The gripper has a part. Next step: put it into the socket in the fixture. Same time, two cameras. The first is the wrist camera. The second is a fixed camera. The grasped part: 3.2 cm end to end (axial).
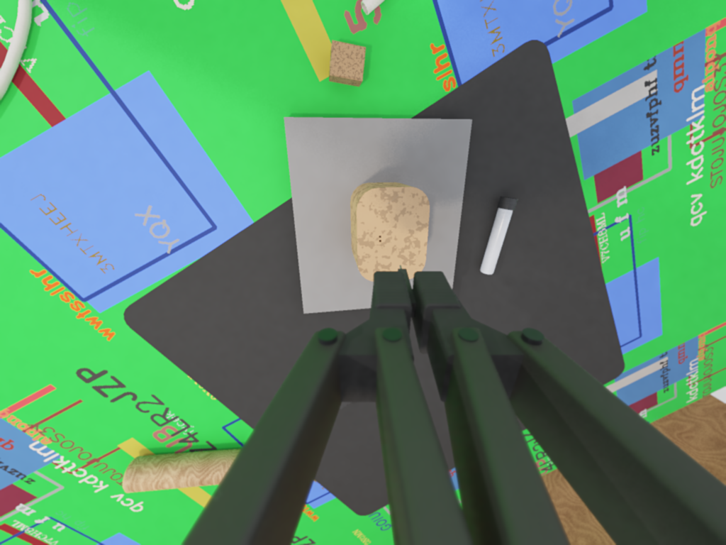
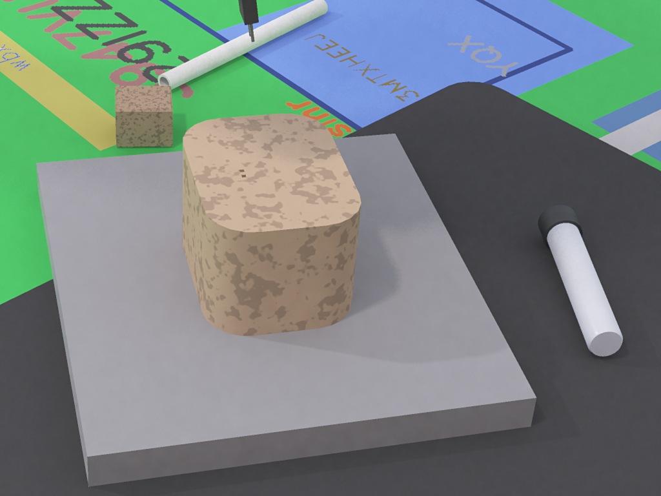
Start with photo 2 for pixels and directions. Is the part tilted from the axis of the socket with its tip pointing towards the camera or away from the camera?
Away

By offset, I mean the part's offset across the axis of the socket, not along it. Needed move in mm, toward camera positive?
-2 mm

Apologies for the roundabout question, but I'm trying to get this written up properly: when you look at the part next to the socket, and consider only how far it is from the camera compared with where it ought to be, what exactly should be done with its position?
Move it farther from the camera

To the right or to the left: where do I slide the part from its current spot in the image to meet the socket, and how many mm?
To the left, 1 mm

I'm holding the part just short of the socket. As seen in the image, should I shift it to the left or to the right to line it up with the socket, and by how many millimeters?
To the left, 1 mm

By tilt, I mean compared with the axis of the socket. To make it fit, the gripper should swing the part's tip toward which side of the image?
Left

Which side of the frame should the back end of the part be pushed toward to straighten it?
Right

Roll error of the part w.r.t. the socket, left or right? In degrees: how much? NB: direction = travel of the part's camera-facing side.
Unclear from this view: somewhere between 26.0 deg left and 8.0 deg right. A closer look or another angle would help.
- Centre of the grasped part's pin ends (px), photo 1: (400, 268)
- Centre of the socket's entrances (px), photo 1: (380, 238)
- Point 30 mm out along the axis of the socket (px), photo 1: (392, 255)
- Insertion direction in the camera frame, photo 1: [-0.15, -0.37, 0.92]
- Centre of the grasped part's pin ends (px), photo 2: (251, 38)
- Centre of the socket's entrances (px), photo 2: (243, 173)
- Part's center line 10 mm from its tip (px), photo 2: (247, 4)
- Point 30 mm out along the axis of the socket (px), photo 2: (246, 74)
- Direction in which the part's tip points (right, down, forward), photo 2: [0.06, 0.72, 0.70]
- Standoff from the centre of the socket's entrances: 4.2 cm
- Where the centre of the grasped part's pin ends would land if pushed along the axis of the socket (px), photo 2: (246, 177)
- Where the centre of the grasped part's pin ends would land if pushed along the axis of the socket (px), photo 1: (380, 242)

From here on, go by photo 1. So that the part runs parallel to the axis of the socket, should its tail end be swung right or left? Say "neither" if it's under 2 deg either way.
Right
